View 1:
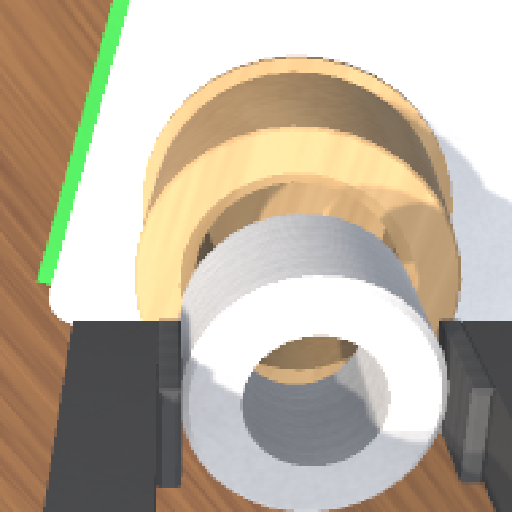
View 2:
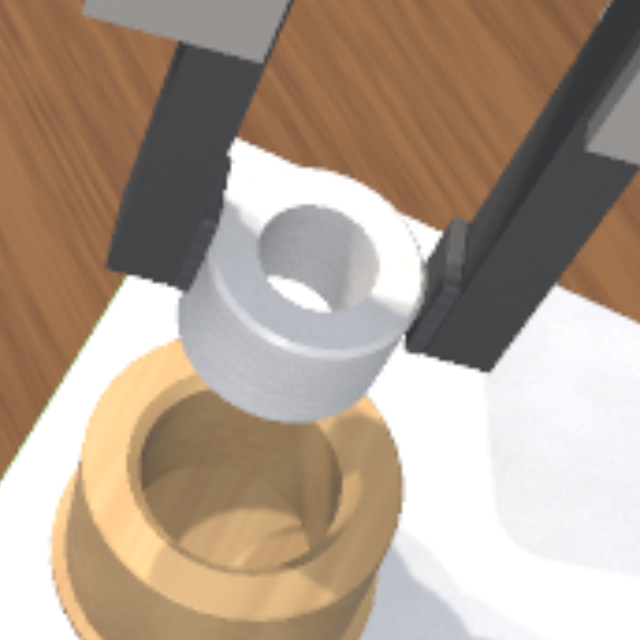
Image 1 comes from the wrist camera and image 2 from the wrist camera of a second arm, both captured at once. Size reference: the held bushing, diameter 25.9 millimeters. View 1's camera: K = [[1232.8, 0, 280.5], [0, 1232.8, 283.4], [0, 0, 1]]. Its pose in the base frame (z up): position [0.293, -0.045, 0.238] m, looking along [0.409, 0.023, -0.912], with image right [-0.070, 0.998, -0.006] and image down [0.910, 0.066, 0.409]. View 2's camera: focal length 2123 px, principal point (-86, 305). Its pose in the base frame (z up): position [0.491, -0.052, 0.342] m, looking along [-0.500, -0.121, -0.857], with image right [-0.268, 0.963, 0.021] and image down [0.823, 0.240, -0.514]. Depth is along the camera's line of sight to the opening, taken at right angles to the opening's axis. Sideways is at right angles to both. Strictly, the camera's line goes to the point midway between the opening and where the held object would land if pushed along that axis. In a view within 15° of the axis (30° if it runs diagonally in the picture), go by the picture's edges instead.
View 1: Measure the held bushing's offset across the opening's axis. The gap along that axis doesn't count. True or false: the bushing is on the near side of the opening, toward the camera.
True
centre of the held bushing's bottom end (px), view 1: (298, 325)
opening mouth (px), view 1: (297, 285)
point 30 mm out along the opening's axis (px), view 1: (299, 400)
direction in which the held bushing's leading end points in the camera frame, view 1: [-0.09, -0.41, 0.91]
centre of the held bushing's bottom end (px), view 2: (281, 327)
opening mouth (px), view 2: (242, 469)
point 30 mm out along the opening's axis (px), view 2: (281, 356)
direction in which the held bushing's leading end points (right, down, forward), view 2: [-0.11, 0.50, 0.86]
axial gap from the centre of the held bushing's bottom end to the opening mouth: 25.5 mm
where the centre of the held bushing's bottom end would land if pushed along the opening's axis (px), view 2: (248, 425)
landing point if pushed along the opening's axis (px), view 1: (297, 237)

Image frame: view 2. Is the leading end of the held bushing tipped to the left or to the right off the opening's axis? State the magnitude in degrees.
5° left

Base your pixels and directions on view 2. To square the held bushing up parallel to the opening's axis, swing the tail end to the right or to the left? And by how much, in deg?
5° left
